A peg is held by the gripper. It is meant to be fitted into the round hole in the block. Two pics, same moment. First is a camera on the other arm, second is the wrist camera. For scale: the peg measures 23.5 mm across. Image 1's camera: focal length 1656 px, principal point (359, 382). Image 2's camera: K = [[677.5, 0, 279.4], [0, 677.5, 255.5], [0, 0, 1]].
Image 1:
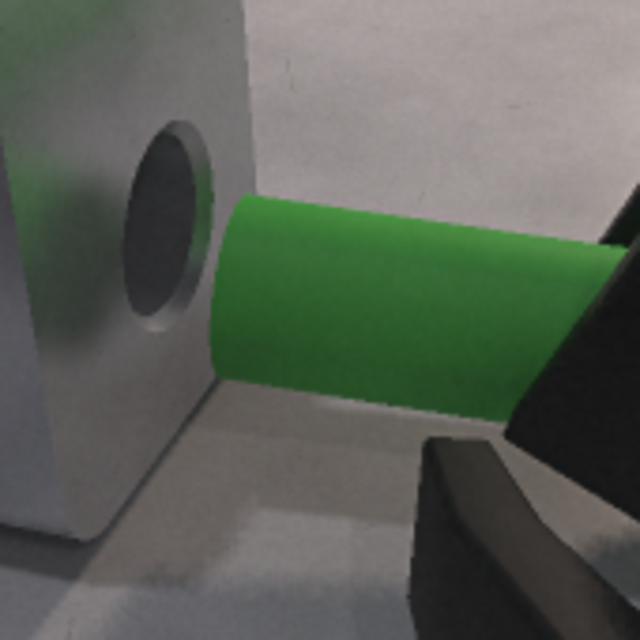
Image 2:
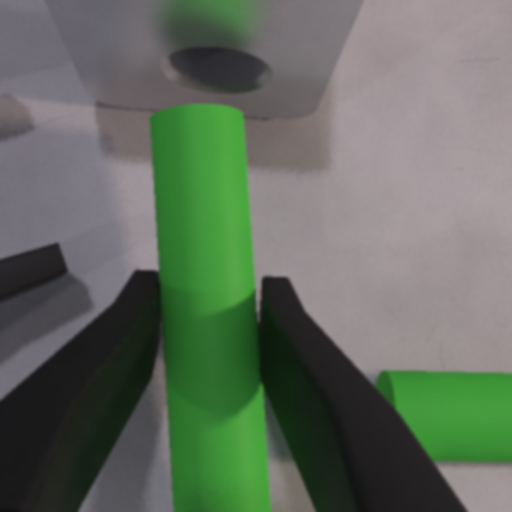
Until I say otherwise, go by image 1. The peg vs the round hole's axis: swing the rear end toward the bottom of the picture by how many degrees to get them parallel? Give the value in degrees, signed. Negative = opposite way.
0
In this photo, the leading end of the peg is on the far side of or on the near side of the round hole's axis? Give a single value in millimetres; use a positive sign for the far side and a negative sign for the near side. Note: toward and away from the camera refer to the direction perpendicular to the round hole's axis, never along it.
-1
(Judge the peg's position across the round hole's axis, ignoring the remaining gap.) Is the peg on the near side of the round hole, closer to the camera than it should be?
Yes
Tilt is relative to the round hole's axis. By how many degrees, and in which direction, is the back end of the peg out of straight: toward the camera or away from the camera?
8°, away from the camera
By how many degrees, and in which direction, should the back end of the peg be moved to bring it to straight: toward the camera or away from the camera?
8°, toward the camera
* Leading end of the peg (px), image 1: (235, 287)
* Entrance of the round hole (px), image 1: (170, 226)
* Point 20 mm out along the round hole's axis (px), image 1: (316, 247)
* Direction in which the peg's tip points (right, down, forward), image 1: [-0.98, -0.15, 0.15]
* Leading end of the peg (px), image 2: (196, 118)
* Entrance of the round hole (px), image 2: (217, 72)
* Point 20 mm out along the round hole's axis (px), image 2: (213, 149)
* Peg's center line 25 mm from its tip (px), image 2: (203, 216)
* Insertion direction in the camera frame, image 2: [0.04, -0.99, 0.16]
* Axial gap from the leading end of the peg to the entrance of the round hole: 11 mm
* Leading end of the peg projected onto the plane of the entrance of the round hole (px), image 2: (199, 78)
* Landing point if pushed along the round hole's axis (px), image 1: (159, 275)
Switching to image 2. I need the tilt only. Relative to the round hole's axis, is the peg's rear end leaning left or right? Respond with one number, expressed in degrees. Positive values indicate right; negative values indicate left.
7
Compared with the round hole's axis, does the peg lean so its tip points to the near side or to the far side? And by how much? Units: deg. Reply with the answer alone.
4° to the near side
